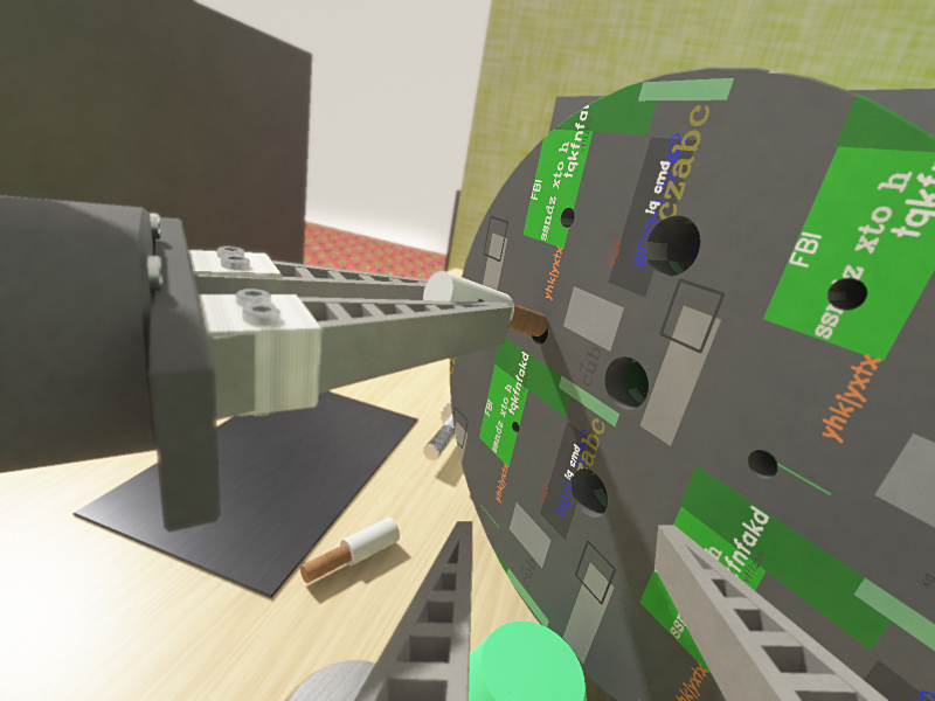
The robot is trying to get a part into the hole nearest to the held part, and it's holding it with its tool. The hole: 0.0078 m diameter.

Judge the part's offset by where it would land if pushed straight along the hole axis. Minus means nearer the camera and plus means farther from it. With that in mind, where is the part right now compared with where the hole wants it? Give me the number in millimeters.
-1 mm

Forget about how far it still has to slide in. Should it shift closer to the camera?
No

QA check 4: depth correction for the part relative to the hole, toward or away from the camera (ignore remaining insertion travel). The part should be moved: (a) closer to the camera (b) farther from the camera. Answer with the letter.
b

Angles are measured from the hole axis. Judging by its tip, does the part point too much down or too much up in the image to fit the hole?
down

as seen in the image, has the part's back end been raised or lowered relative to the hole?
it's been raised.

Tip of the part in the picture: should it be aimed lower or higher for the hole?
higher

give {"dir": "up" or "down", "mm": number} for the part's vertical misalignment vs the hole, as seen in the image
{"dir": "up", "mm": 2}

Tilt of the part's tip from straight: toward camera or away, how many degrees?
Away, 12°
